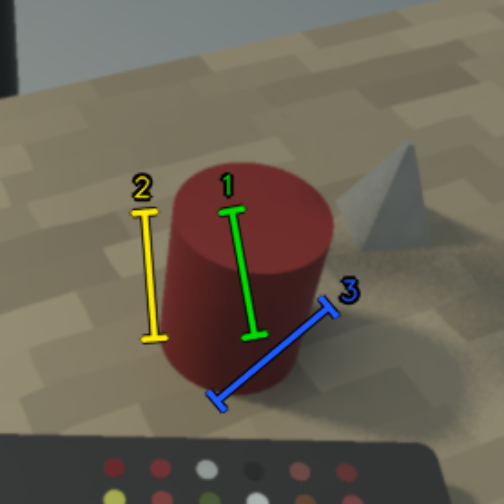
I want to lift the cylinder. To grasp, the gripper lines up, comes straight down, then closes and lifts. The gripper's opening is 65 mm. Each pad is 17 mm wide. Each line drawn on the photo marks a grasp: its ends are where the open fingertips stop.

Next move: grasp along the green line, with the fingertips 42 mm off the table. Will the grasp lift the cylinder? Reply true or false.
true
